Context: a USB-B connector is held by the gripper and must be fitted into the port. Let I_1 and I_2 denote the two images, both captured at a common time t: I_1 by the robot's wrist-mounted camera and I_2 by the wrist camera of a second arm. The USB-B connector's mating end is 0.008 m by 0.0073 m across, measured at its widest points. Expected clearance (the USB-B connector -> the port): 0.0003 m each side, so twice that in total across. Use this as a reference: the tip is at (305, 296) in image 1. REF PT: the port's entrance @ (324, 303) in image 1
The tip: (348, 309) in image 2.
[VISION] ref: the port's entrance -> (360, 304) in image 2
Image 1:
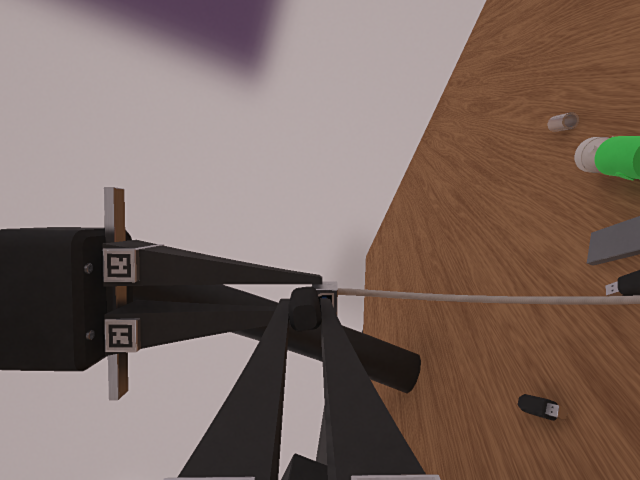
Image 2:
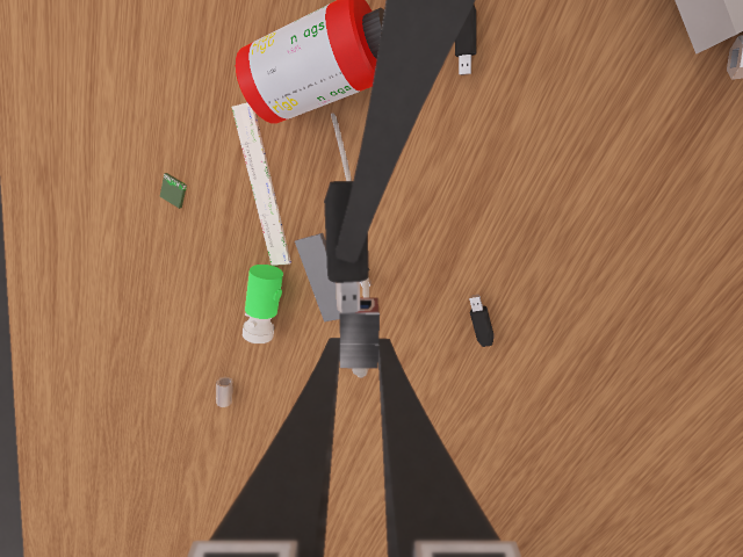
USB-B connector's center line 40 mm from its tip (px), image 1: (304, 314)
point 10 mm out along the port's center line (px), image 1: (323, 308)
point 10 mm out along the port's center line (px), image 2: (360, 280)
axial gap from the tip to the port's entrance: 0.0029 m
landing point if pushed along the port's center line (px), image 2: (348, 316)
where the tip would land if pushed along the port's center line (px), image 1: (305, 295)
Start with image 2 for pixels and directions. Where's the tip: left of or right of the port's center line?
left
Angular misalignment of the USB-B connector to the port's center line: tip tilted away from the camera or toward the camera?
toward
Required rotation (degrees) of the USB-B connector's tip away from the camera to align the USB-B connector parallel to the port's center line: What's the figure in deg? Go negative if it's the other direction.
4
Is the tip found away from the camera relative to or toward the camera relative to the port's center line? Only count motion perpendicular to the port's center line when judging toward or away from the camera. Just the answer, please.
toward
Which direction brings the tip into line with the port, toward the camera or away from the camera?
away
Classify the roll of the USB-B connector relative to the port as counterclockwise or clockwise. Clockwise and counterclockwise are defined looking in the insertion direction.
counterclockwise
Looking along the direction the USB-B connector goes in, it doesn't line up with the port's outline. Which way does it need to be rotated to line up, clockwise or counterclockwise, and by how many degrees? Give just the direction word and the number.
clockwise 8
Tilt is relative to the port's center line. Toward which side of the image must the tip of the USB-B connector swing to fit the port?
Left
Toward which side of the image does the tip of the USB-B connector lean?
Right
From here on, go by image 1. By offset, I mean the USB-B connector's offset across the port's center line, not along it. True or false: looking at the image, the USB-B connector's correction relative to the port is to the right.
True
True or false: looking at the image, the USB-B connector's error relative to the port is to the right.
False
